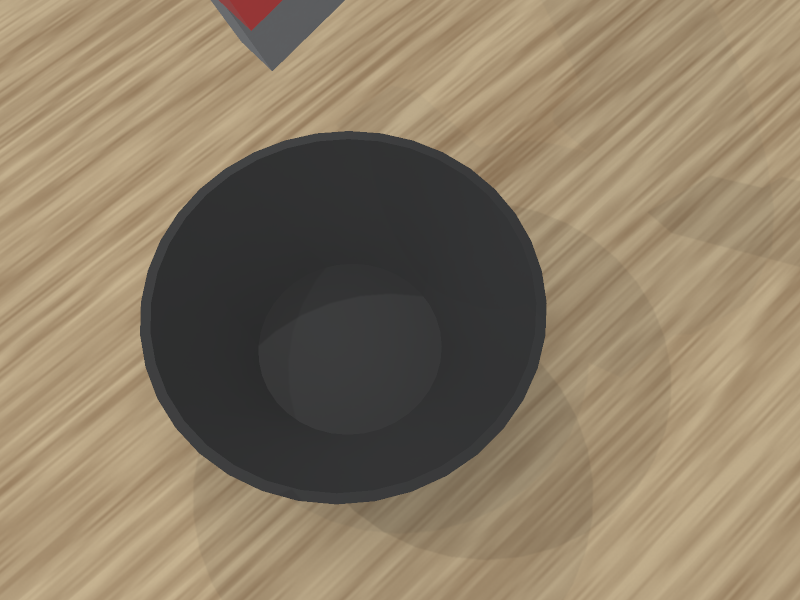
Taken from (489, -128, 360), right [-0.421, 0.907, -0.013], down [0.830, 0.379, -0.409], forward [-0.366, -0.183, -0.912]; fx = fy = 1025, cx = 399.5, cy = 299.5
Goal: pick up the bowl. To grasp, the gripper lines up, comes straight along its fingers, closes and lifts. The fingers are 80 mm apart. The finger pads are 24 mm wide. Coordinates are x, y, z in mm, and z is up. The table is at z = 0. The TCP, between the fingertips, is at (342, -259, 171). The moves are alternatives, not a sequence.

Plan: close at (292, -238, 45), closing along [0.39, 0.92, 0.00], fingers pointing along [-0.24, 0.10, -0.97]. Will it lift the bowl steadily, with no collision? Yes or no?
No

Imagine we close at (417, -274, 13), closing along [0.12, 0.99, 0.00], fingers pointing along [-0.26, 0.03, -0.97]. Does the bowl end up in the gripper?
No.

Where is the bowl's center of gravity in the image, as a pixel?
(347, 331)
